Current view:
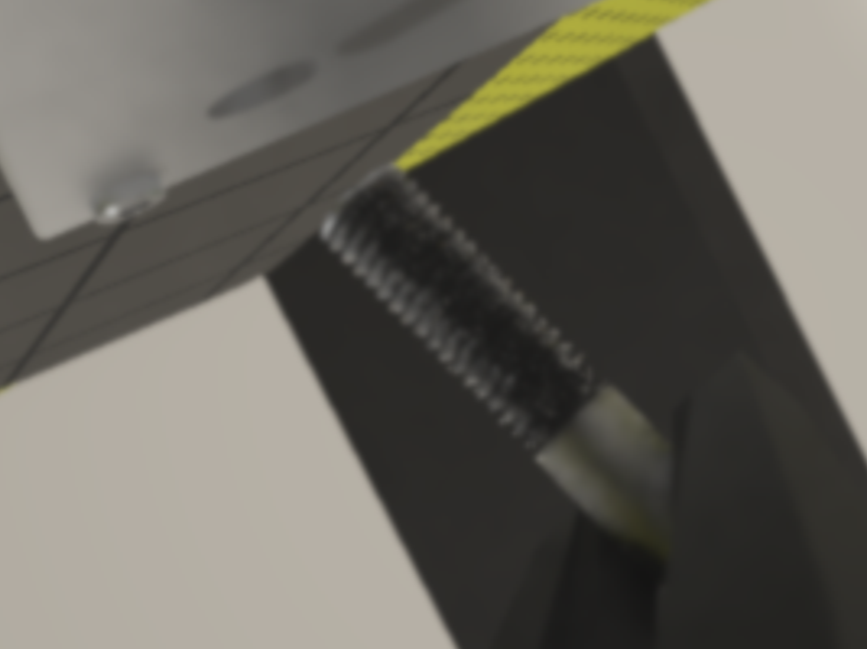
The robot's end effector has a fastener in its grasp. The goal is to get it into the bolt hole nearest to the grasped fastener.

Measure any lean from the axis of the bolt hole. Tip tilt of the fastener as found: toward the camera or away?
As found, the tip is tilted 7° away from the camera.
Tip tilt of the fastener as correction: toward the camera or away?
As correction, the tip should be tilted 7° toward the camera.
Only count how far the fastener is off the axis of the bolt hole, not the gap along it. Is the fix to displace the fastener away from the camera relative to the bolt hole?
No
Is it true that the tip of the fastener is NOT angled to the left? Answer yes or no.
no
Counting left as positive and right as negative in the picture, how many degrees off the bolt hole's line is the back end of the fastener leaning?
-17°
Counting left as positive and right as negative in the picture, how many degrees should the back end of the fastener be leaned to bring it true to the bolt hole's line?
17°
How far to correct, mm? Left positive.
2 mm
